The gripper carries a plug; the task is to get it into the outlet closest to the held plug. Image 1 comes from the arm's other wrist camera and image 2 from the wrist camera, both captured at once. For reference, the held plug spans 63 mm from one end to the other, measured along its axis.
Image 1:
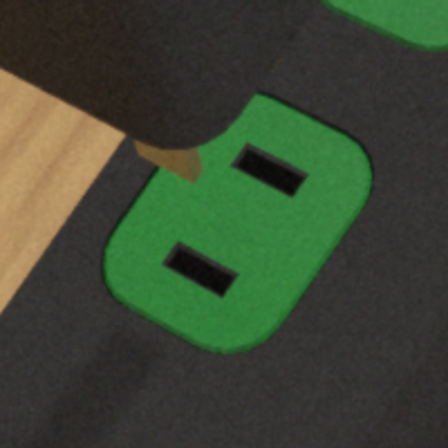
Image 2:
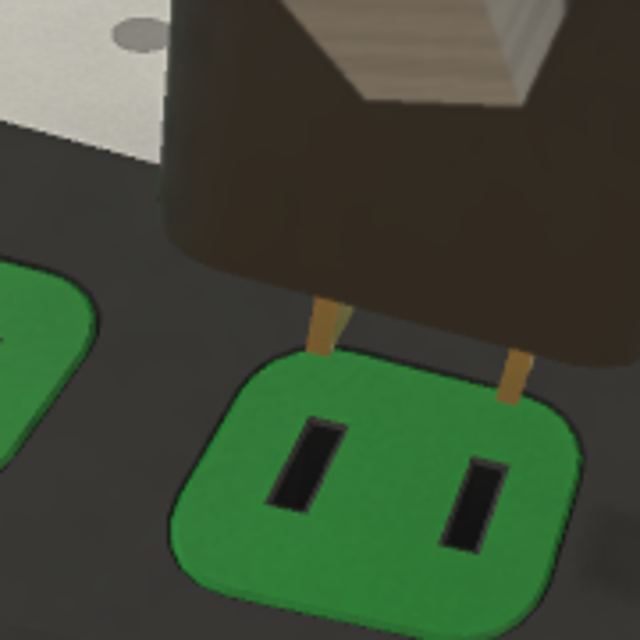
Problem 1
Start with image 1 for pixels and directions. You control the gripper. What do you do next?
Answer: It's lined up and straight, so slide it straight in.
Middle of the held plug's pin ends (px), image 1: (210, 109)
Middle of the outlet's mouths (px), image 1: (234, 219)
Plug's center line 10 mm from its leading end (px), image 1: (193, 29)
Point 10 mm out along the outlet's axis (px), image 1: (221, 157)
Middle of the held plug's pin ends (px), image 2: (428, 346)
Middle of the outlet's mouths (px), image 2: (392, 483)
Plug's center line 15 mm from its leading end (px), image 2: (465, 200)
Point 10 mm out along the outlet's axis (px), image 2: (412, 406)
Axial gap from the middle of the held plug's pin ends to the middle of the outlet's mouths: 17 mm
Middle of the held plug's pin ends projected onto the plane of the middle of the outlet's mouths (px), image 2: (393, 483)
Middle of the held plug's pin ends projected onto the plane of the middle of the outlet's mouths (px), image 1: (234, 219)
